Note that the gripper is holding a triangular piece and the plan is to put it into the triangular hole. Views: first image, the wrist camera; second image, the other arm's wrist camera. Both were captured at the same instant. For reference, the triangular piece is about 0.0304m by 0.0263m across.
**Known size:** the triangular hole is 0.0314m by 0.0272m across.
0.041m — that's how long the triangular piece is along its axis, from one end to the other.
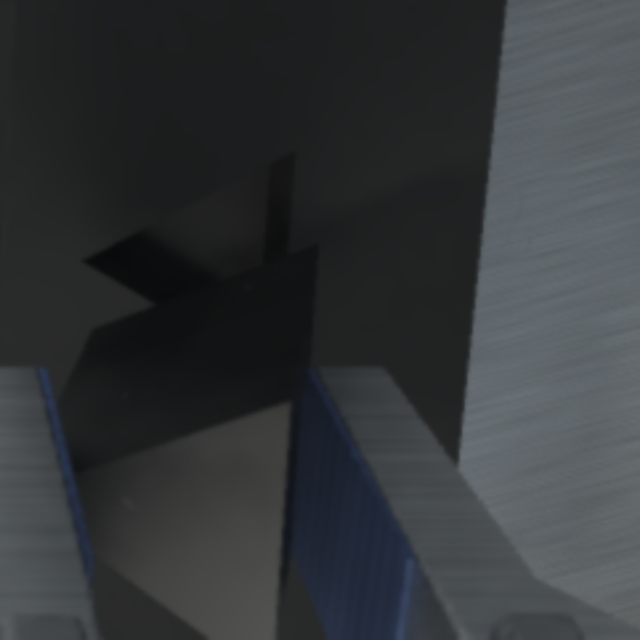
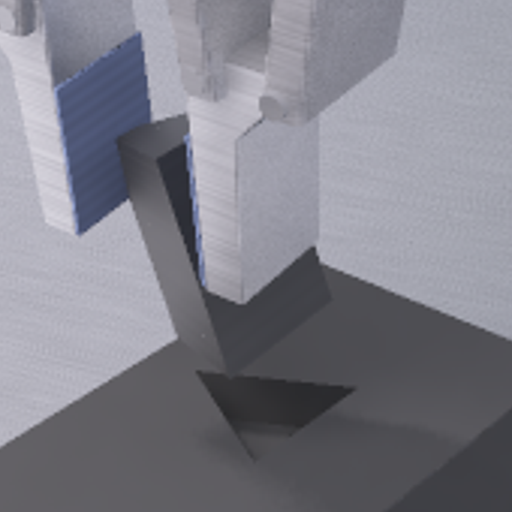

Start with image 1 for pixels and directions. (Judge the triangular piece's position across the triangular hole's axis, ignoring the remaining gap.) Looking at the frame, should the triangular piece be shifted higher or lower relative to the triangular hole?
Higher
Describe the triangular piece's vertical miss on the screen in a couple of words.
Too far down
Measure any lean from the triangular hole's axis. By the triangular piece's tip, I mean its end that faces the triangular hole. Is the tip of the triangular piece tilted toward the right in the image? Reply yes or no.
yes
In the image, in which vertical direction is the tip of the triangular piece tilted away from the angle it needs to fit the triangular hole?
Up
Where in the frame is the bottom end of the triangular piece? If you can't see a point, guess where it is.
(235, 350)
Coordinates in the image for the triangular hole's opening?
(218, 263)
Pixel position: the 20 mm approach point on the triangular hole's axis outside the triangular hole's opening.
(260, 322)
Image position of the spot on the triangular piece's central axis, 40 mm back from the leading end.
(188, 524)
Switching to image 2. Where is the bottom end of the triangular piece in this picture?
(246, 337)
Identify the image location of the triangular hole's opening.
(268, 405)
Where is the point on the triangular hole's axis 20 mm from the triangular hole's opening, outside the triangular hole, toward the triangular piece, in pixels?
(271, 313)
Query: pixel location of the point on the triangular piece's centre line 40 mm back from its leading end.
(177, 132)
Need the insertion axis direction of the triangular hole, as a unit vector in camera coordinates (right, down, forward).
[0.01, 0.87, 0.49]
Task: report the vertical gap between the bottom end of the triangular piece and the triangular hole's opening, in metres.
0.017 m
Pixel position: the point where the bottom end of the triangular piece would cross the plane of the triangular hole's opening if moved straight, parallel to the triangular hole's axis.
(244, 413)
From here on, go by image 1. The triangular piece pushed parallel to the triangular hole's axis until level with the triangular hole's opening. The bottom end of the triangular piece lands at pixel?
(202, 299)
